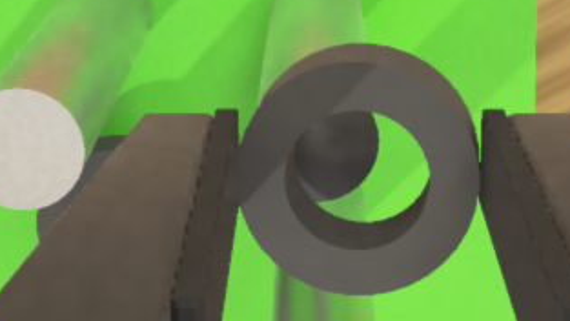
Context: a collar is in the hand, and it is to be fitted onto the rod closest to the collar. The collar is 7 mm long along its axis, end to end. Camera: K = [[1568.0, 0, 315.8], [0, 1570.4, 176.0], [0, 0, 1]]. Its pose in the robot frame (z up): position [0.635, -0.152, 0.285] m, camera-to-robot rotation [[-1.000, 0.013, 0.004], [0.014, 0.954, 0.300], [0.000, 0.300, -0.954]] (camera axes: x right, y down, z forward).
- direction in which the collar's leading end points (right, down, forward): [0.10, -0.29, 0.95]
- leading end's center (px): (362, 156)
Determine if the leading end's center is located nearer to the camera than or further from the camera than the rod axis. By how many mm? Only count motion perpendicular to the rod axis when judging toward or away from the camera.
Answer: further, 1 mm
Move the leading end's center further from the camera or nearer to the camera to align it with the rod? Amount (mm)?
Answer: nearer, 1 mm
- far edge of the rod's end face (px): (319, 202)
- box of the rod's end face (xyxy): [253, 80, 378, 201]
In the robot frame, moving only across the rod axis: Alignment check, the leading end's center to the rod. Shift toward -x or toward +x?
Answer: +x
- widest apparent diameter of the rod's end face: 126 px
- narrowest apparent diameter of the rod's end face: 121 px
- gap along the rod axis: 3 mm
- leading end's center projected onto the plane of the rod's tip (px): (361, 145)
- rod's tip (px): (316, 142)
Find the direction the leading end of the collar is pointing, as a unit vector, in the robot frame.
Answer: [-0.10, 0.01, -1.00]
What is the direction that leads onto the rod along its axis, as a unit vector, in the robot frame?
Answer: [0.00, 0.00, -1.00]
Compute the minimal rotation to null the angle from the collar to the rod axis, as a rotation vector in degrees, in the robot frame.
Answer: [-1, -6, 0]
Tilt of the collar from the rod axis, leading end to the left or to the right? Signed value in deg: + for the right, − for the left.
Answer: 5.5
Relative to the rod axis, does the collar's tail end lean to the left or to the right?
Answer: left
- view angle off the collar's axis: 16.6 degrees
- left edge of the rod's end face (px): (253, 145)
